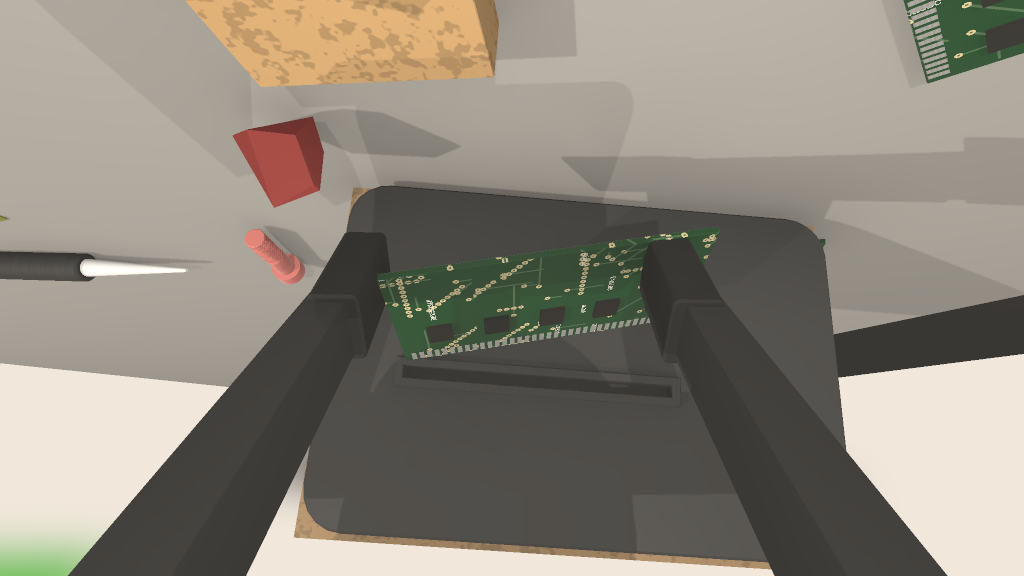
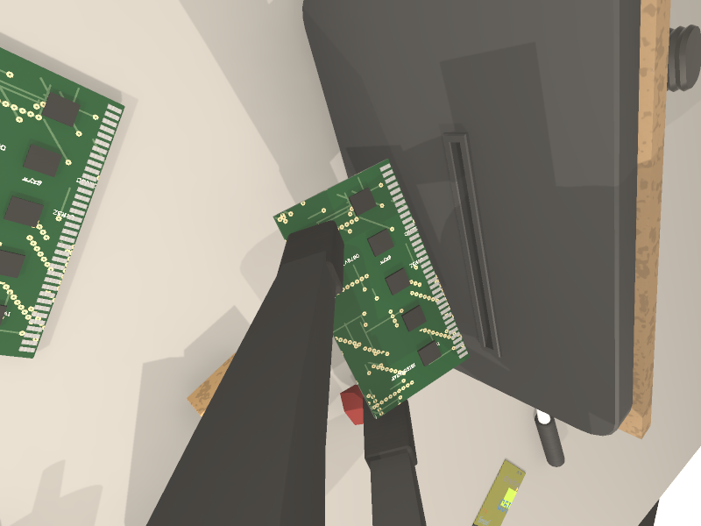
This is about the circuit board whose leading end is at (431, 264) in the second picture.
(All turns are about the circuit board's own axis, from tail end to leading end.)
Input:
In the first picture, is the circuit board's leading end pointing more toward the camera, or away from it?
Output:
Away
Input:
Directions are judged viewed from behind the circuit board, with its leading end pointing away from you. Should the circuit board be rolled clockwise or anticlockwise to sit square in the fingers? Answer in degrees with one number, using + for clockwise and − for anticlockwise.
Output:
11
